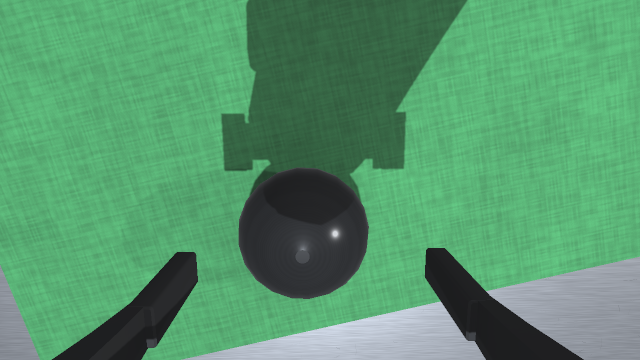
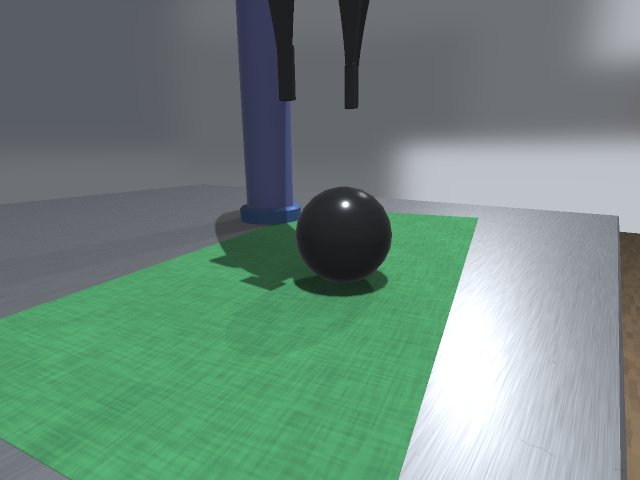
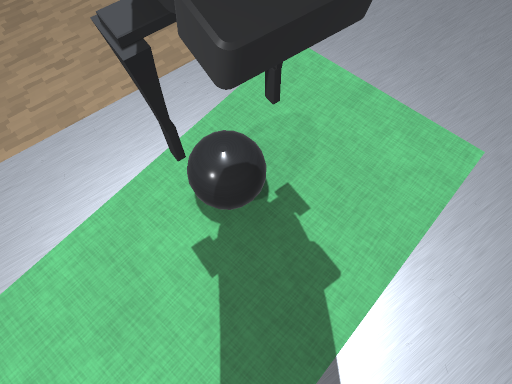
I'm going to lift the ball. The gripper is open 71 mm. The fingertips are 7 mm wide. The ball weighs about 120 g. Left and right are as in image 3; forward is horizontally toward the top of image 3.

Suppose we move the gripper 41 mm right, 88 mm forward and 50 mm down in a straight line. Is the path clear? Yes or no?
Yes
